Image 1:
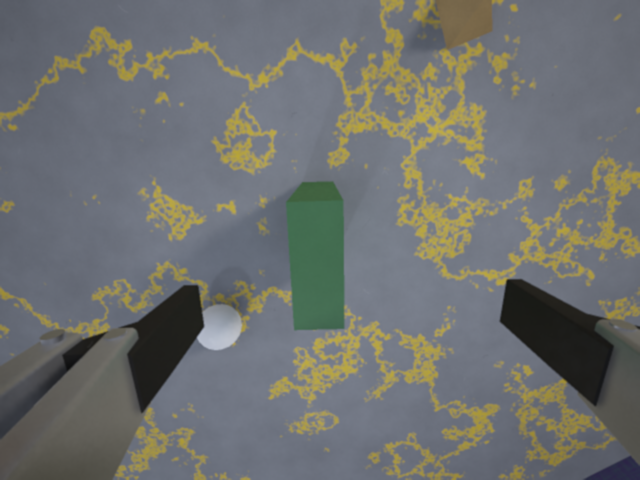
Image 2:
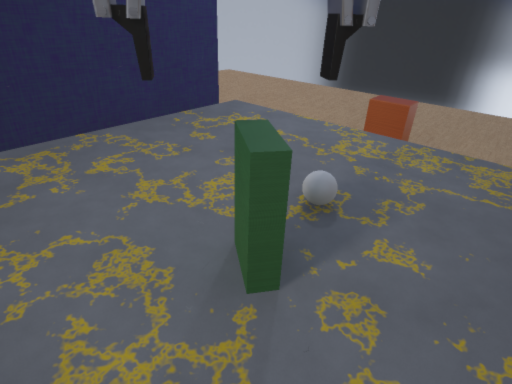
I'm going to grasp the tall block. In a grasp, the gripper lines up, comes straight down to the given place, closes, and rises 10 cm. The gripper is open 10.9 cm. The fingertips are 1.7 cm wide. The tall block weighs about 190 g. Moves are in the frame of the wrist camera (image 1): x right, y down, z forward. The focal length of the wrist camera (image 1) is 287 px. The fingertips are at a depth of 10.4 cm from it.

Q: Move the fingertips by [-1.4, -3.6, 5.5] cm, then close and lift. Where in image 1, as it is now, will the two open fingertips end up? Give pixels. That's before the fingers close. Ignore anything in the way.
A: [218, 218] and [414, 214]

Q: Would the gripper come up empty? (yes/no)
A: no
